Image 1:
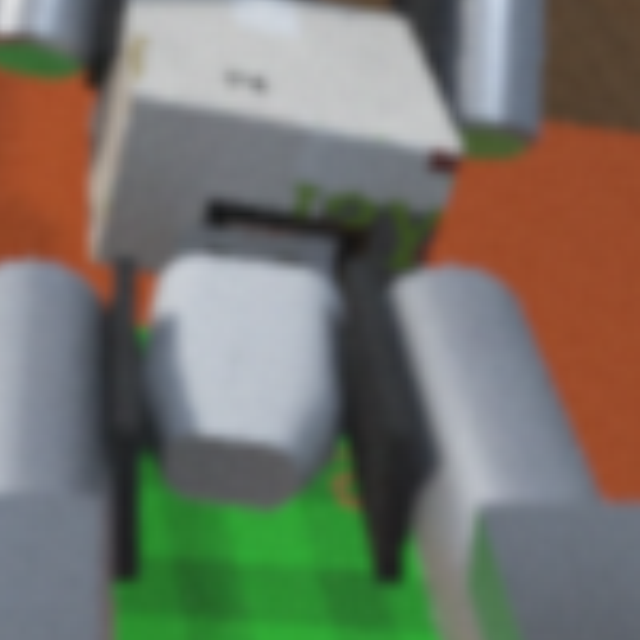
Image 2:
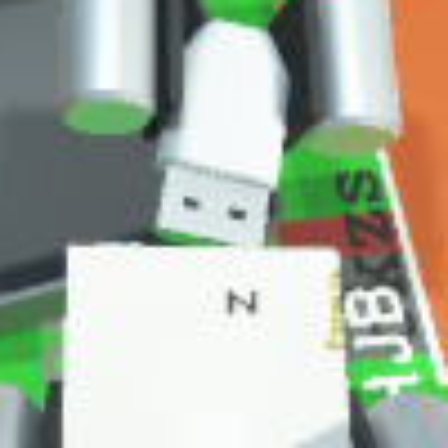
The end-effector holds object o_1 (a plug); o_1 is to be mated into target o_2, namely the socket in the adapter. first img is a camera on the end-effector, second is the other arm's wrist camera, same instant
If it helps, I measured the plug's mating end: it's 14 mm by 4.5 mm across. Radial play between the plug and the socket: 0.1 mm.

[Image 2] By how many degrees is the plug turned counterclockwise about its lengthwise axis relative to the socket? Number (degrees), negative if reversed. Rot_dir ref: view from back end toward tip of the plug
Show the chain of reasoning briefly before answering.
Across its tip, its midline runs from x=153, y=232 to x=256, y=256
Matched to the socket, that would run from x=152, y=234 to x=258, y=254
So it's rolled about 10° counterclockwise
Answer: +10

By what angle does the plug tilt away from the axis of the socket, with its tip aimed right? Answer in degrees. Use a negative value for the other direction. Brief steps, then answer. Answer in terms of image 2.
Tip at x=205, y=244
30 mm back along its center line: x=236, y=41
If it were straight, that would be at x=200, y=38
The difference has a component of 35.3 px right
At about 7.1 px/mm, that's 35.3 / 7.1 = 5.0 mm
Its back end leans asin(5.0 / 30) = 10° that way, so its tip points left
Answer: -10
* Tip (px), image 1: x=255, y=253
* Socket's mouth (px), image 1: x=283, y=242
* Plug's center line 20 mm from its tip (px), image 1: x=240, y=383
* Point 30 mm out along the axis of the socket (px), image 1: x=328, y=460
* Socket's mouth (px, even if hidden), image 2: x=180, y=272
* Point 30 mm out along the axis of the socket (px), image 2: x=177, y=62
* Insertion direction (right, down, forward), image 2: [-0.02, 0.92, -0.40]
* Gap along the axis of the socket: 3.6 mm
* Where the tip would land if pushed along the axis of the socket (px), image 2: x=205, y=271
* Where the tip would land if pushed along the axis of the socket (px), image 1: x=251, y=231

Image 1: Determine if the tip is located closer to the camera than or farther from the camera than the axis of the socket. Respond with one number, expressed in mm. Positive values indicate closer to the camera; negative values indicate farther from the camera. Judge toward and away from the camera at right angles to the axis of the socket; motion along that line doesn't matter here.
+1.7

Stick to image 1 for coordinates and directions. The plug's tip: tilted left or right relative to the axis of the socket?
Right

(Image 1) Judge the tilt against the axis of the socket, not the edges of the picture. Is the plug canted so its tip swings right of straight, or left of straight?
Right

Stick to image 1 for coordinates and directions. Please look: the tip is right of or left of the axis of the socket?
Left

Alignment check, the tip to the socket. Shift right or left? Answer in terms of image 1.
Right

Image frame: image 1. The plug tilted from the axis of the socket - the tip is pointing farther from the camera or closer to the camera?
Farther
